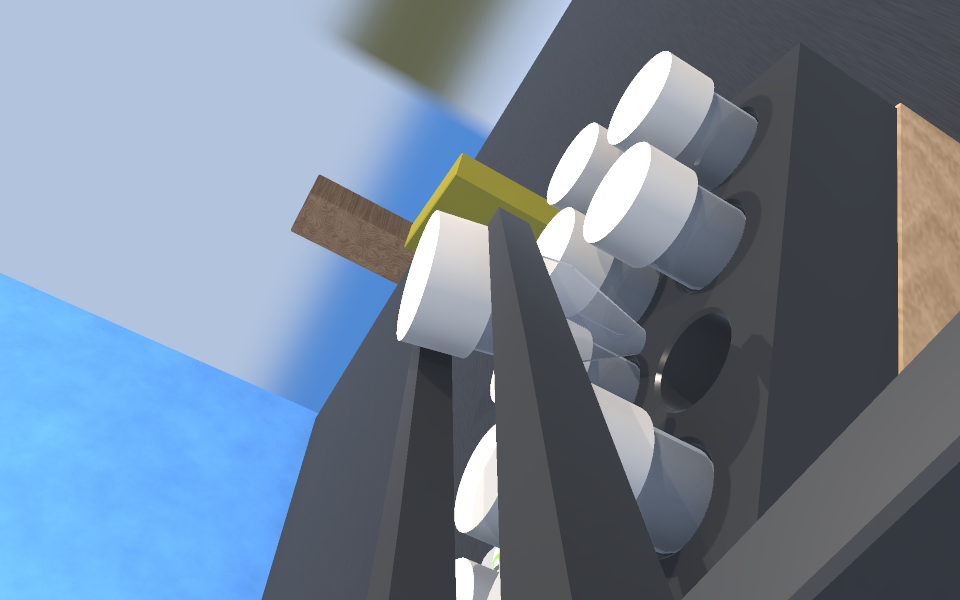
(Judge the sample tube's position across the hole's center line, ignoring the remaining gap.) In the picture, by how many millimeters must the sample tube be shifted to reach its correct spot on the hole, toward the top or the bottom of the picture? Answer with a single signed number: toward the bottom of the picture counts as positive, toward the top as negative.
-2 mm
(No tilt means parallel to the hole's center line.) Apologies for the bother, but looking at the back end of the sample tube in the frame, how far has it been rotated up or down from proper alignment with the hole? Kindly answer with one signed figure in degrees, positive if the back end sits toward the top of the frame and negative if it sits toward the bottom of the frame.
-10°
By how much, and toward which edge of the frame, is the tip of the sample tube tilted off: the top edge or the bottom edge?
10° toward the top edge
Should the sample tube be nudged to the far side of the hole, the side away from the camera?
Yes
